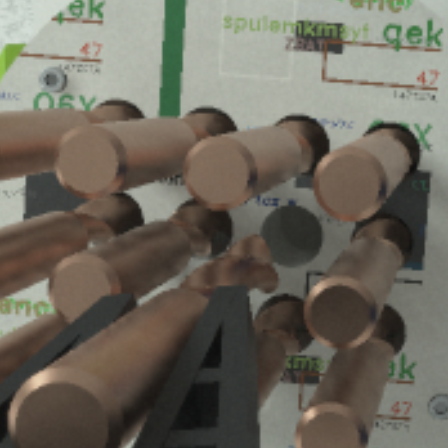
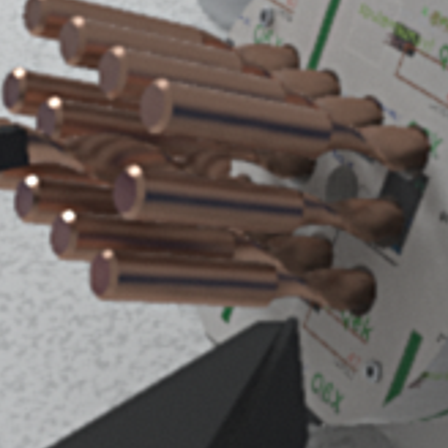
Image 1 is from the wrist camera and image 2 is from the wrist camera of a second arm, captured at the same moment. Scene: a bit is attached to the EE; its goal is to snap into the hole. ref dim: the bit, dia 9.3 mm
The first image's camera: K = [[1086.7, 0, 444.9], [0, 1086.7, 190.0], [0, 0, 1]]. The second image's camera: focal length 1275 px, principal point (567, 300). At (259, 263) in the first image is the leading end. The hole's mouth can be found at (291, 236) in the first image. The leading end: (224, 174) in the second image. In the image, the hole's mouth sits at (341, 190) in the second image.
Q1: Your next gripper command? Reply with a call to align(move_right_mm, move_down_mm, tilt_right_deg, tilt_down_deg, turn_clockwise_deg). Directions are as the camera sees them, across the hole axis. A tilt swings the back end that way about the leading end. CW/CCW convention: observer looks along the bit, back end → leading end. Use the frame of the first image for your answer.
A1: align(-0.2, 0.0, 0, 0, 0)
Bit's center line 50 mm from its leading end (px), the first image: (166, 341)
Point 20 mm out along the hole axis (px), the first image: (270, 253)
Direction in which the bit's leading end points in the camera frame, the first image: [0.03, -0.10, 0.99]
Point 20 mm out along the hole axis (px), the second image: (264, 180)
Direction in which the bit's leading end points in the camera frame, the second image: [0.64, 0.04, 0.77]
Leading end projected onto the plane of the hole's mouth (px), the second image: (342, 190)
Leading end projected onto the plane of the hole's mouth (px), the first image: (292, 236)
